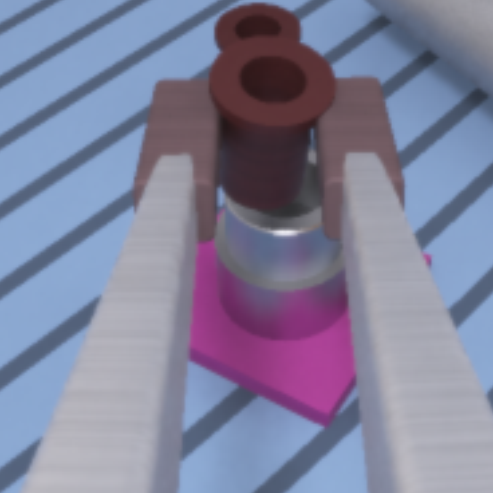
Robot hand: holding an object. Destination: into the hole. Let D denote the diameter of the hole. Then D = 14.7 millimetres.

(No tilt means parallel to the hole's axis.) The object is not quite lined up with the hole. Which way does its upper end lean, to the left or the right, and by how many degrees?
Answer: To the right, 5°

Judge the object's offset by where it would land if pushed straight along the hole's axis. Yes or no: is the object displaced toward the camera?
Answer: Yes

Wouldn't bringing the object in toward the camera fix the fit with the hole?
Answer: No

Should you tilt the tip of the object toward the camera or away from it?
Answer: toward

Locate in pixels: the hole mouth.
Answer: [285, 186]

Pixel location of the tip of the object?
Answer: [261, 176]

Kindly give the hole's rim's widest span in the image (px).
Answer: 86

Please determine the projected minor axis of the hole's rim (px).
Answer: 62

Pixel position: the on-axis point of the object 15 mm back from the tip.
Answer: [268, 112]

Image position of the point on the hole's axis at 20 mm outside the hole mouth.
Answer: [285, 97]

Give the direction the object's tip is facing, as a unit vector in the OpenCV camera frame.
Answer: [-0.09, 0.70, 0.71]

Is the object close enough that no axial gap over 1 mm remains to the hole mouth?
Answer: no

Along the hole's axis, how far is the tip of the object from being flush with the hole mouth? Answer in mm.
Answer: 8.5 mm

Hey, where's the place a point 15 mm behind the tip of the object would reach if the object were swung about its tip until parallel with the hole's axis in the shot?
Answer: [259, 107]

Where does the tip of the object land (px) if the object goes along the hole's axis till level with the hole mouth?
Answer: [261, 213]
